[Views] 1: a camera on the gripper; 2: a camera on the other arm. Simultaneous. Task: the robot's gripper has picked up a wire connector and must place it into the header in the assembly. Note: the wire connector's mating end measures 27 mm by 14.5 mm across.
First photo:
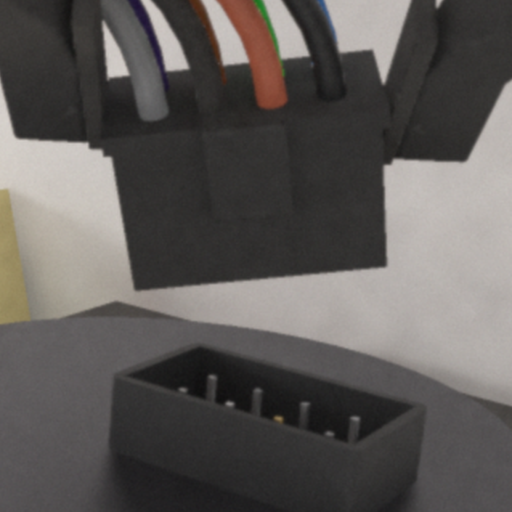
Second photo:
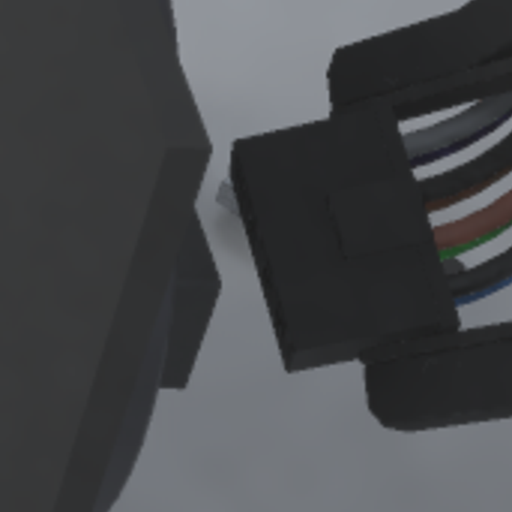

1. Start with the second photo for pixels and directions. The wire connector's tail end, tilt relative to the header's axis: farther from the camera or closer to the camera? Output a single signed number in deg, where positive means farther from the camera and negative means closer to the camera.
-15

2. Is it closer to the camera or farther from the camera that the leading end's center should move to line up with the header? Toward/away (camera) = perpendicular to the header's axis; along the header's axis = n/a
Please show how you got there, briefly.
The second photo: leading end at (258, 258), header at (172, 251)
The first photo: leading end at (257, 245), header at (269, 390)
Let g be the gap along the axis, d the offset away from the second photo's camera, and s the offset downward in the second photo
s ≈ 0.4 mm
In the second photo it looks 10.1 mm out along the axis: 0.95 g - 0.31 d = 10.1
In the first photo it looks 15.9 mm out along the axis: 0.94 g + 0.31 d + 0.12 s = 15.9
Solving: g = 13.7 mm, d = 9.5 mm
=> Closer

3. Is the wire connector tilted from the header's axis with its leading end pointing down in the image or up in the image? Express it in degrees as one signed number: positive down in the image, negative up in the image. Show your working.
Leading end at (258, 258)
10 mm back along its center line: (343, 240)
If it were straight, that would be at (340, 261)
The difference has a component of 21.7 px up in the image
At about 8.12 px/mm, that's 21.7 / 8.12 = 2.7 mm
Its tail end leans asin(2.7 / 10) = 16° that way, so its leading end points down in the image
=> +16

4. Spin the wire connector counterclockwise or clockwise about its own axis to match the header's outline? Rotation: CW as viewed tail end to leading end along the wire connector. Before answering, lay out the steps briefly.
Across its leading end, its midline runs from (229, 157) to (289, 363)
Matched to the header, that would run from (232, 187) to (287, 335)
So it's rolled about 32° counterclockwise
=> Clockwise

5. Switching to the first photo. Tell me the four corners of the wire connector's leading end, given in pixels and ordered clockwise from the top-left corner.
(140, 224), (372, 201), (387, 269), (134, 293)

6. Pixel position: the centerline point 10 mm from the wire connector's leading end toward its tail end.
(249, 165)

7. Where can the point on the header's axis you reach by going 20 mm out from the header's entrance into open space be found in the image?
(288, 207)

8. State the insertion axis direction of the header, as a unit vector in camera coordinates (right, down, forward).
[-0.08, 0.95, 0.29]

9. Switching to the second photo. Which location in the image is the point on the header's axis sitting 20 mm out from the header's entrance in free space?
(342, 258)

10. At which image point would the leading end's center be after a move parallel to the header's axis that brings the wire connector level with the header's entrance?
(147, 253)

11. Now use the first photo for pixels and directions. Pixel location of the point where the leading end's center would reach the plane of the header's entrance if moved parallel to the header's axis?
(246, 362)

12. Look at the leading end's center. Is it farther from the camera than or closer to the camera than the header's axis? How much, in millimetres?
8.9 mm farther

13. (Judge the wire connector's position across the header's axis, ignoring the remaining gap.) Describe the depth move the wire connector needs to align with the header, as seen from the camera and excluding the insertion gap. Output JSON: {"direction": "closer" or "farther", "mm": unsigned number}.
{"direction": "closer", "mm": 8.9}
